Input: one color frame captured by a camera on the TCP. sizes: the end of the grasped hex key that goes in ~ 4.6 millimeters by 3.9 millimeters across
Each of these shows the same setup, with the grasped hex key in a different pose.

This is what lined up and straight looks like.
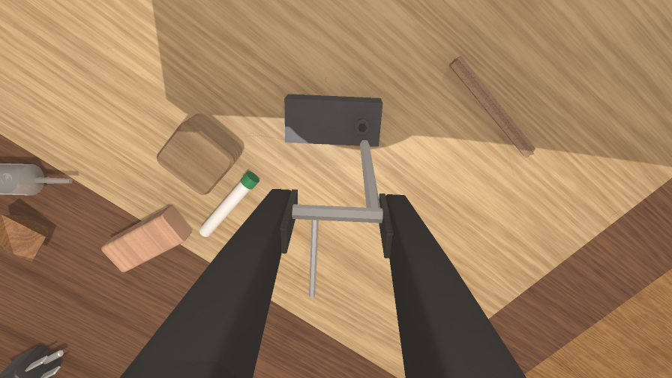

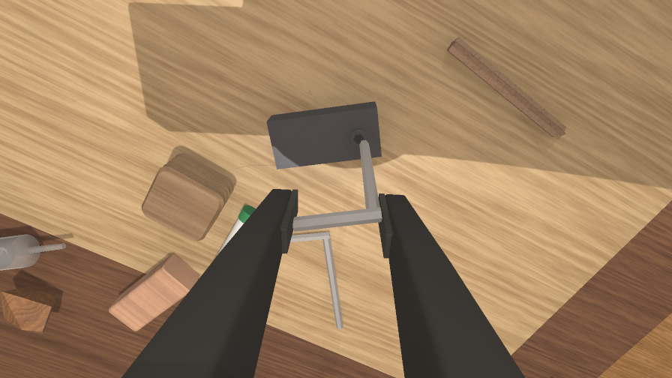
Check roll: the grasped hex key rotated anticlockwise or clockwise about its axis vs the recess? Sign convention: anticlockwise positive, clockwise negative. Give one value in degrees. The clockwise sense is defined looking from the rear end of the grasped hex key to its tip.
0.2
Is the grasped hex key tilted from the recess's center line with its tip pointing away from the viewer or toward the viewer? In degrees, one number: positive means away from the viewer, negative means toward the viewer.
0.0

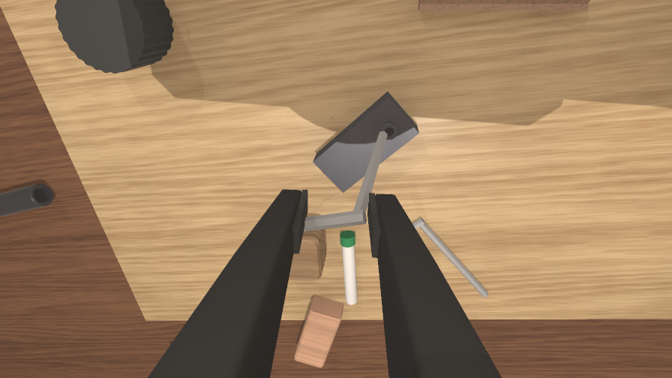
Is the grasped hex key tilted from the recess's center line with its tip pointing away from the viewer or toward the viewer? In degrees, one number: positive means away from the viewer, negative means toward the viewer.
-2.1

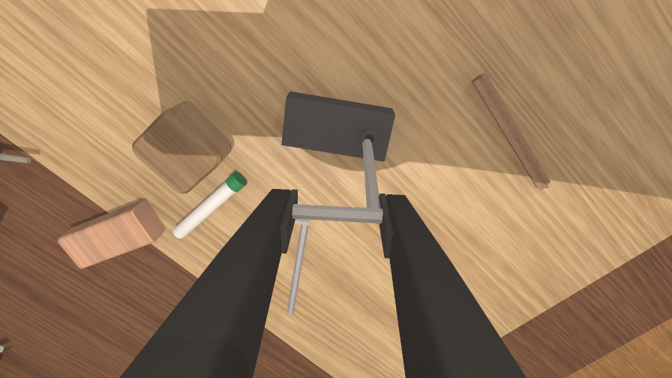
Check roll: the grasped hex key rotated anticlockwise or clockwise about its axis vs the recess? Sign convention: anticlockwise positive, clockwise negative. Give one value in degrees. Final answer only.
6.8
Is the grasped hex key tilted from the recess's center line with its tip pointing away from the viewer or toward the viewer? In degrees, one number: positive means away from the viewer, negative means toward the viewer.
-0.3

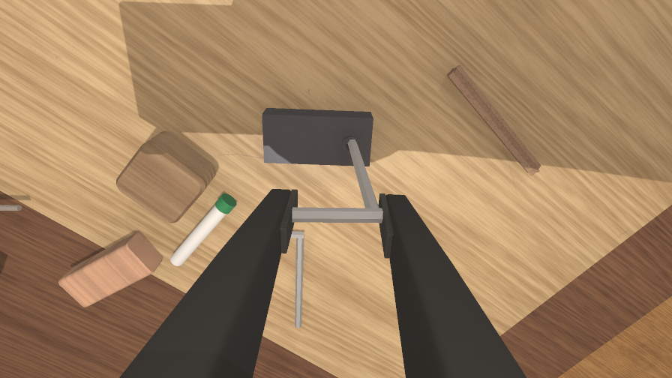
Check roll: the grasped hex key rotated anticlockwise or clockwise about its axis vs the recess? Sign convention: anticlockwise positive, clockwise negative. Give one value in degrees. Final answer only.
0.0
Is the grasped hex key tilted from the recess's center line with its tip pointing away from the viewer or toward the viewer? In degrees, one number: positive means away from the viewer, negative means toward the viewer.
-0.7
